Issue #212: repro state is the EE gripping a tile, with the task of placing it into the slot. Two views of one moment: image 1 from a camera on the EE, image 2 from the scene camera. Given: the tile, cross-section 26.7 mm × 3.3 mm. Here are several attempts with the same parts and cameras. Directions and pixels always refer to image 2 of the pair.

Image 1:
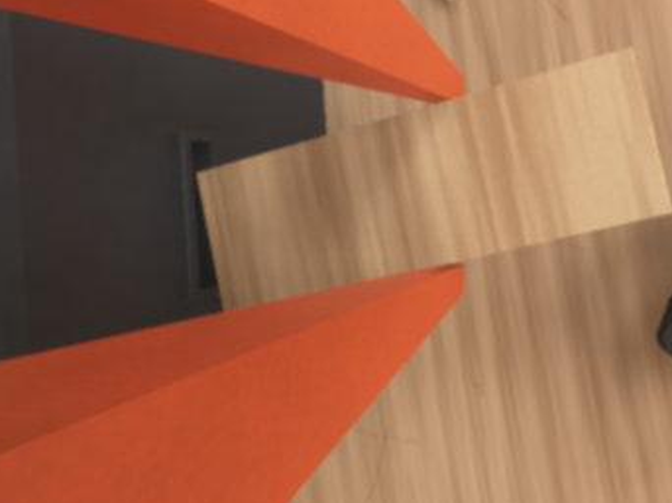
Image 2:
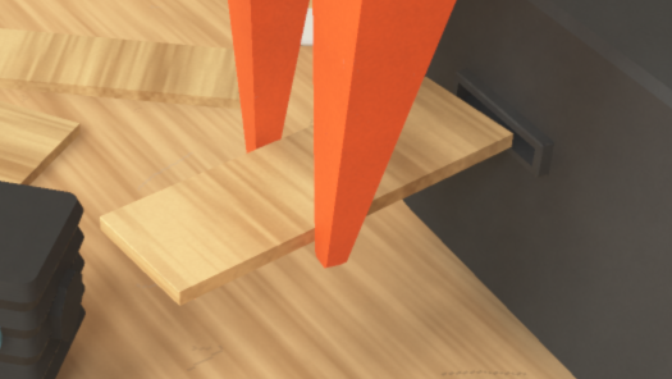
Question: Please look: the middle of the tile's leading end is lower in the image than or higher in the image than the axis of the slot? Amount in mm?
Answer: higher, 4 mm
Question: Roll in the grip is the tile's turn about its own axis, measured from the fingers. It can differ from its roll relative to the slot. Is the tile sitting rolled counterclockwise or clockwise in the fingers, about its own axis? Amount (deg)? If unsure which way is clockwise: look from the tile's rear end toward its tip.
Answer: clockwise, 1°

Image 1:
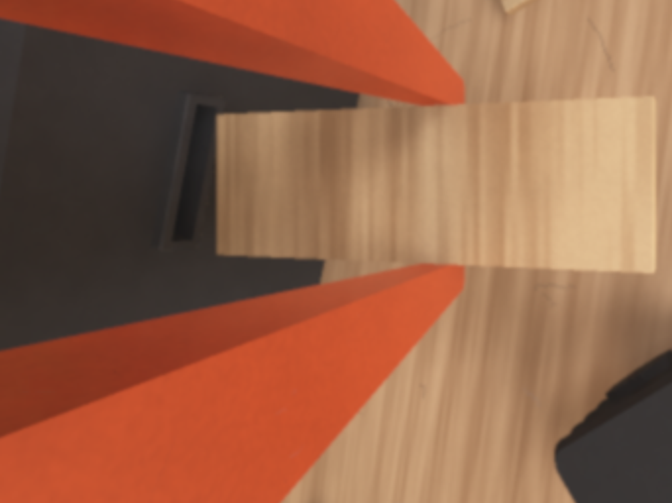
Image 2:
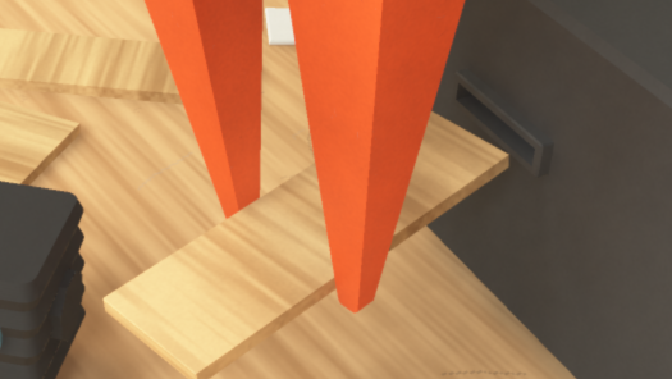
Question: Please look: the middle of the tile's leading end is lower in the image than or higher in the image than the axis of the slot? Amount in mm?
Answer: 0 mm
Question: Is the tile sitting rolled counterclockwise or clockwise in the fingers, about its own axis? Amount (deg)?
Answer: 0°

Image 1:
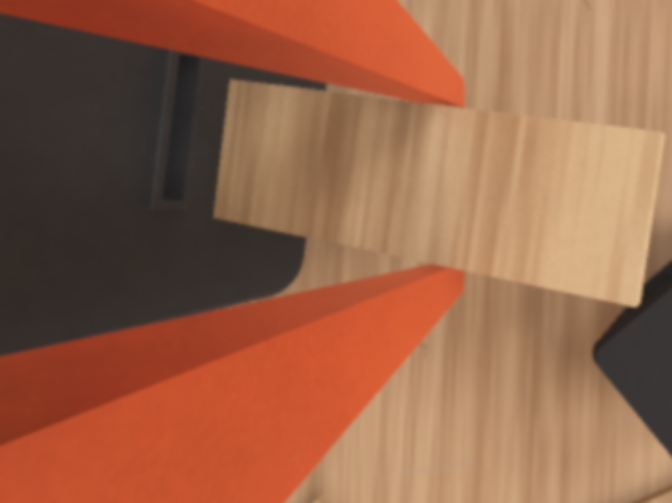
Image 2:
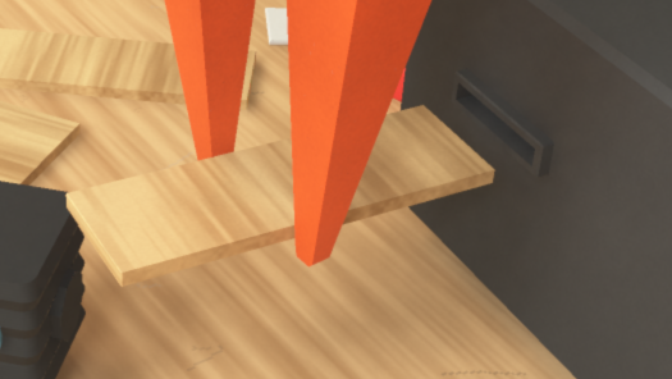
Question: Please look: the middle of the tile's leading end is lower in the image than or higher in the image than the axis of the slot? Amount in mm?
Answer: lower, 2 mm
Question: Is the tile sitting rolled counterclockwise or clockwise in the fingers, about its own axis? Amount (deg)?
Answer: 0°

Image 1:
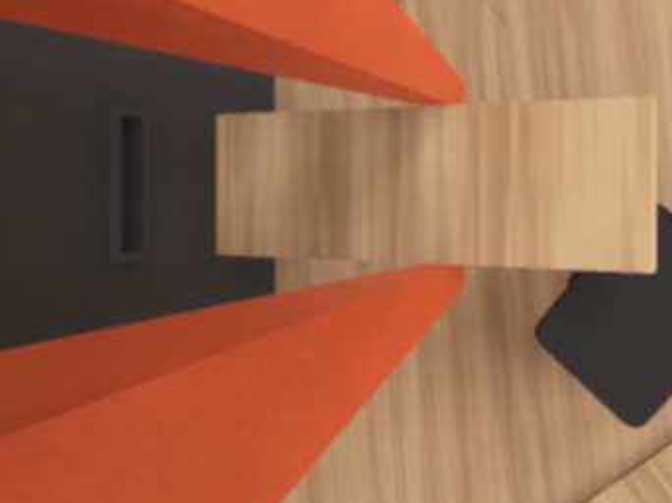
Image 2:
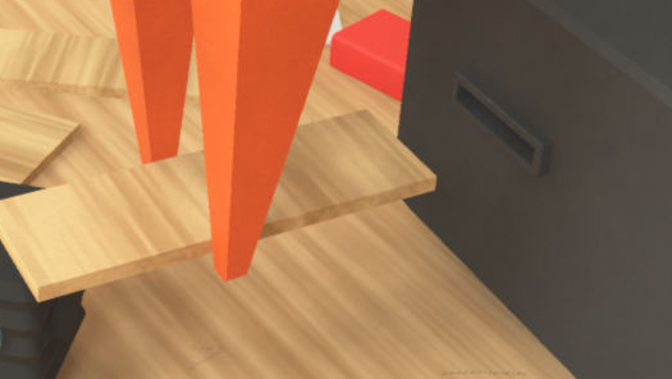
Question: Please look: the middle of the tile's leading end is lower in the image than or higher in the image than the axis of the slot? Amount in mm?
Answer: 0 mm
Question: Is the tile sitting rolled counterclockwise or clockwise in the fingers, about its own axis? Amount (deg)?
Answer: 0°

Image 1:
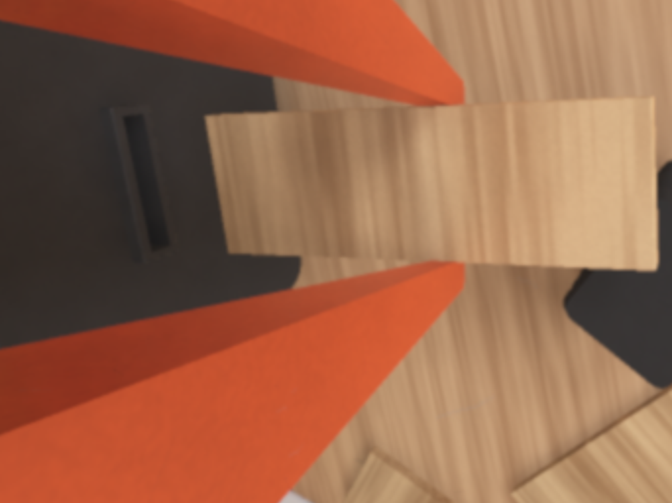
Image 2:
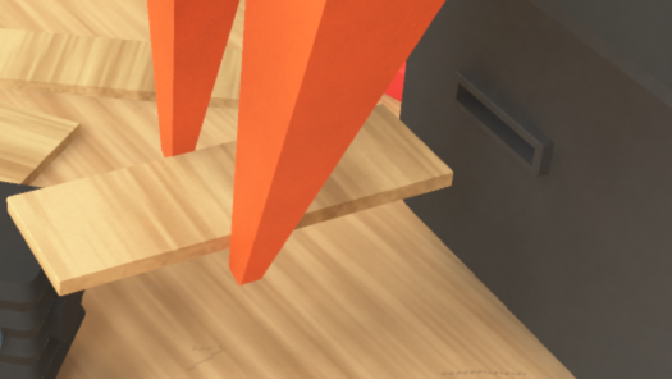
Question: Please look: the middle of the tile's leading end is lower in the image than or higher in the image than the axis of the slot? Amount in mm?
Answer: 0 mm
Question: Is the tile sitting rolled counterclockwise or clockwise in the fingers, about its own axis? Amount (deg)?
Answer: counterclockwise, 12°

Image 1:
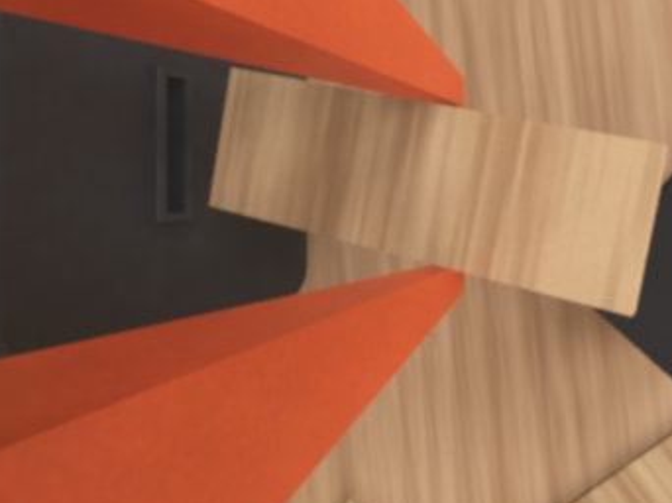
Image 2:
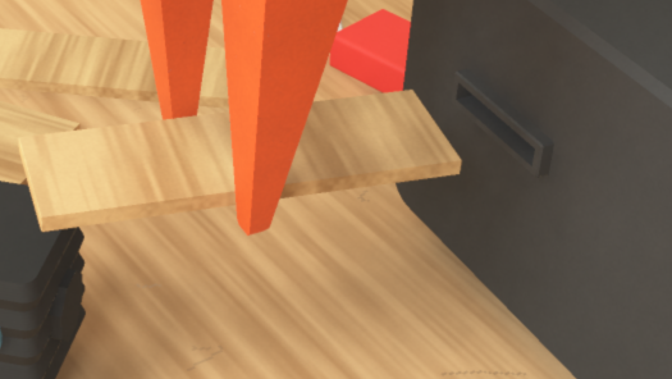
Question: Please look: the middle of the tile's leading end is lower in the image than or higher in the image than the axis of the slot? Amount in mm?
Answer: higher, 2 mm
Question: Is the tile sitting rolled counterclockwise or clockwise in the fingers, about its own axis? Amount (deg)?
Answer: 0°
